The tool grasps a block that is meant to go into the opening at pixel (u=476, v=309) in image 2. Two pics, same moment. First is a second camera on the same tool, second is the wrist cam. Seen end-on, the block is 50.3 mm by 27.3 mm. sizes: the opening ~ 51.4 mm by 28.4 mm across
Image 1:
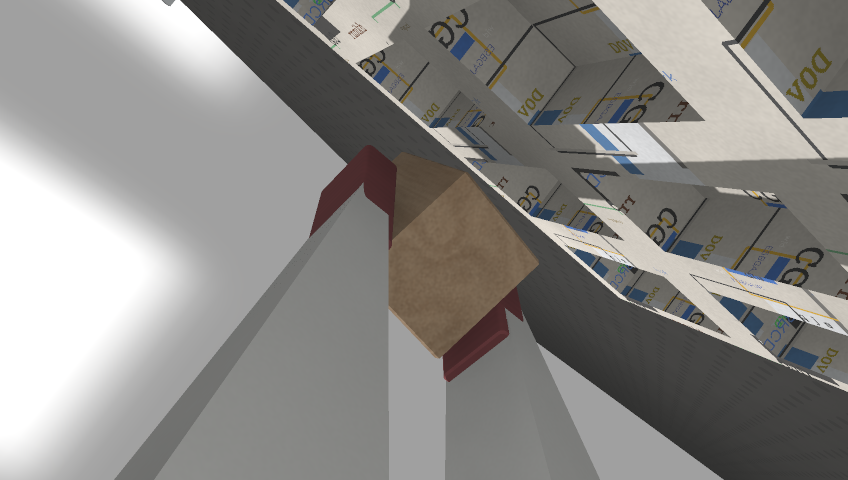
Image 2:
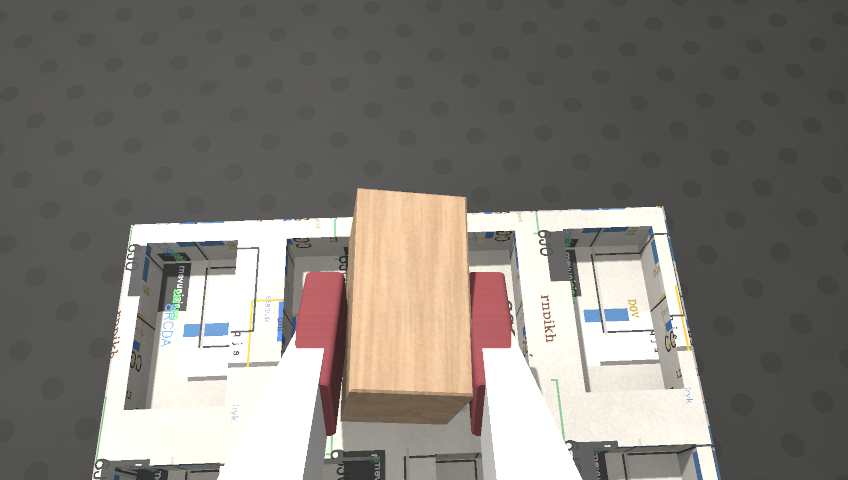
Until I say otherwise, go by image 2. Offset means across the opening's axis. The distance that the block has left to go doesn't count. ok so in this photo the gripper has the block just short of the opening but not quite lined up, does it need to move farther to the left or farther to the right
farther to the right

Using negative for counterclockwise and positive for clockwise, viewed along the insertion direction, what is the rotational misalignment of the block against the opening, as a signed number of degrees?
+2°

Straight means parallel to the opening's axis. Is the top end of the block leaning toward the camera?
No

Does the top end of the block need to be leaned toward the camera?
Yes

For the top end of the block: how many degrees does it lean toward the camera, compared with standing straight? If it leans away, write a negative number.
-4°

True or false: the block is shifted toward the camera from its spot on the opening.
True

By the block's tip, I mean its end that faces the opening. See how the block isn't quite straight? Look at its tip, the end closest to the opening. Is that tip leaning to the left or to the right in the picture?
Left

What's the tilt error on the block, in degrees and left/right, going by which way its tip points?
9° left
